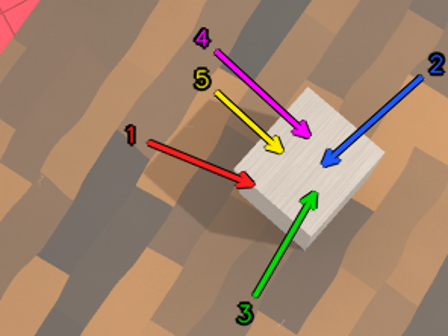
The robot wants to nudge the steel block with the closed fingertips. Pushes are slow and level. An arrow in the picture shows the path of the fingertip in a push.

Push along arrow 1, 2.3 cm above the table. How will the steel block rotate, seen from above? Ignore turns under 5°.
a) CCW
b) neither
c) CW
a
